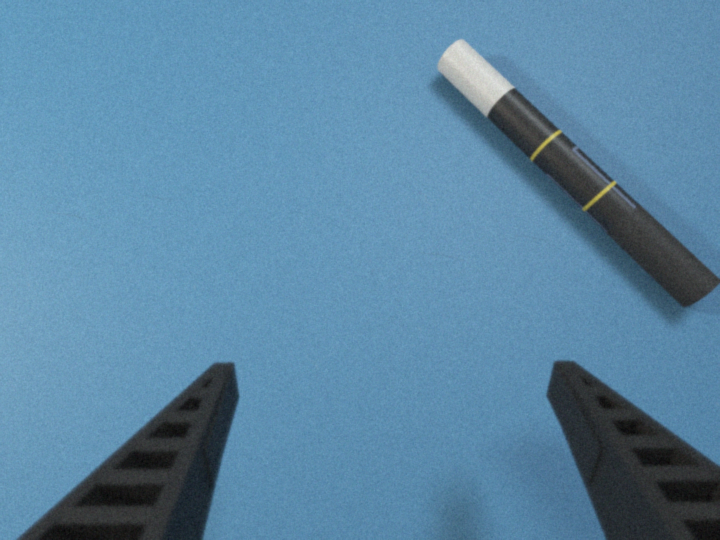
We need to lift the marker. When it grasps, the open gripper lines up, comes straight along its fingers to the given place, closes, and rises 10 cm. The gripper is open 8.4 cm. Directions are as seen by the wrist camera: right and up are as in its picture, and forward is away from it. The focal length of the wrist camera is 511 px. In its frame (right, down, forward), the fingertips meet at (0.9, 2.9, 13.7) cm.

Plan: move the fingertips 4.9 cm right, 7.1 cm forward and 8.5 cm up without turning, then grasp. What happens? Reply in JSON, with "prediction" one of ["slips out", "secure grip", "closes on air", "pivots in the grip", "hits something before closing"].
{"prediction": "slips out"}
